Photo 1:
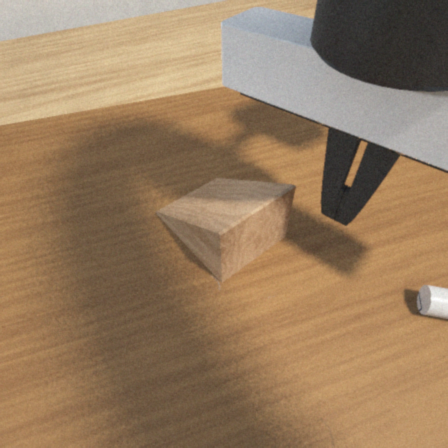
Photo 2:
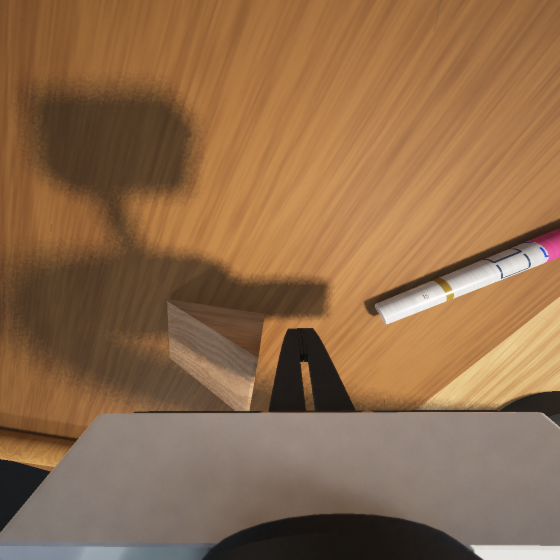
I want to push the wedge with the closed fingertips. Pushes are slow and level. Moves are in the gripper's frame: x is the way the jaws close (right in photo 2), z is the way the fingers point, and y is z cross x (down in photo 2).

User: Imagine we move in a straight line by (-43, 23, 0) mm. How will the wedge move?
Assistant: It slides, and turns counterclockwise by about 15° (seen from above).

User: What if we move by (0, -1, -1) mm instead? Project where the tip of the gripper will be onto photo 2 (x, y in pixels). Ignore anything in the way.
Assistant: (300, 330)

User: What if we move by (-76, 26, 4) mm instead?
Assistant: (190, 358)

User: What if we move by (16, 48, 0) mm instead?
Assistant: (321, 386)

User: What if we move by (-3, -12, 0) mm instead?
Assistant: (296, 314)

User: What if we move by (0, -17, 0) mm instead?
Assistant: (300, 307)
